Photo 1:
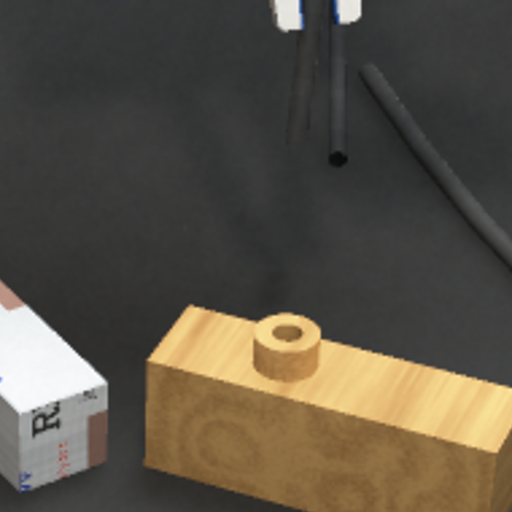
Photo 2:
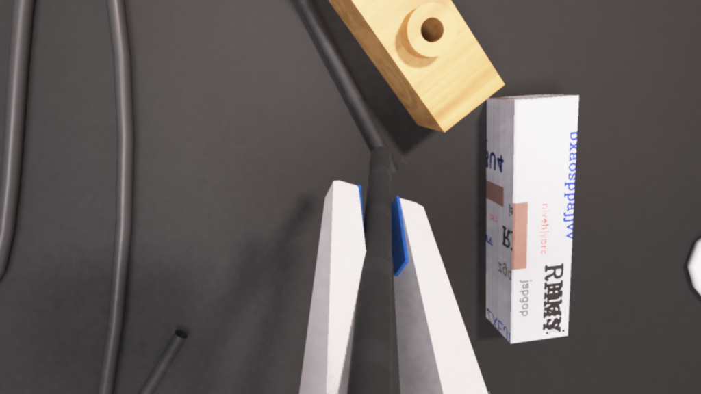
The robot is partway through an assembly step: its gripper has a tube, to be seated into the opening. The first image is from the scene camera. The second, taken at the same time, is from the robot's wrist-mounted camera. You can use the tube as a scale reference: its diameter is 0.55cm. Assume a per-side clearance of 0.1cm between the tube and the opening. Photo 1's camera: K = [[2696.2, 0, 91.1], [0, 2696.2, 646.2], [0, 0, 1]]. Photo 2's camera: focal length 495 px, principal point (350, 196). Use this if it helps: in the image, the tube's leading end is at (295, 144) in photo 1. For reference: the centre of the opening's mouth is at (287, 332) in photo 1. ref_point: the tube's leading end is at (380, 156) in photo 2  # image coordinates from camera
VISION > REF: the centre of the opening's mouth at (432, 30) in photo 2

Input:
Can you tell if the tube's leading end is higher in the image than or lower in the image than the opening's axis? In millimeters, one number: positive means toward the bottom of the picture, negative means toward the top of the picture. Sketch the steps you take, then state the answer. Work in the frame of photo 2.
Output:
Tip at (380, 156), opening at (432, 30)
Gap along the axis ≈ 27.5 mm
Pushed straight in, it lands at (362, 144)
Its miss has a component of 114.1 px toward the bottom of the picture
Scale that way ≈ 3.25 px/mm
Offset = 114.1 / 3.25 = 35.1 mm
Answer: 35.1
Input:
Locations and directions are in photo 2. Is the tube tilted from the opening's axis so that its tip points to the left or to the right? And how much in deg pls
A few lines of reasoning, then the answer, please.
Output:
Tip at (380, 156)
50 mm back along its center line: (375, 262)
If it were straight, that would be at (444, 197)
The difference has a component of 62.6 px to the left
At about 5.65 px/mm, that's 62.6 / 5.65 = 11.1 mm
Its rear end leans asin(11.1 / 50) = 13° that way, so its tip points to the right
Answer: right, 13°
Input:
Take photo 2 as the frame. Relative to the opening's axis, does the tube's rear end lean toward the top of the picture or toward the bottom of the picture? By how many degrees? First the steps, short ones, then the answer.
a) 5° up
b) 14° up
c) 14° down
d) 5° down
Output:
Tip at (380, 156)
50 mm back along its center line: (375, 262)
If it were straight, that would be at (444, 197)
The difference has a component of 66.3 px toward the bottom of the picture
At about 5.58 px/mm, that's 66.3 / 5.58 = 11.9 mm
Its rear end leans asin(11.9 / 50) = 14° that way, so its tip points toward the top of the picture
Answer: c
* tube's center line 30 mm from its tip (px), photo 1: (310, 21)
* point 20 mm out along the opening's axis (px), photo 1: (292, 262)
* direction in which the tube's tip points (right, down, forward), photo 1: [-0.09, 0.92, 0.38]
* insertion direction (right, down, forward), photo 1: [-0.01, 0.75, 0.66]
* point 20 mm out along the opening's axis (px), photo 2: (455, 22)
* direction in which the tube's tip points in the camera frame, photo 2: [0.07, -0.45, 0.89]
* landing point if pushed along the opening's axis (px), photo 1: (289, 240)
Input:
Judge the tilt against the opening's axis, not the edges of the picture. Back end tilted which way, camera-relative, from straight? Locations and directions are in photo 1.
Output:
Away from the camera.
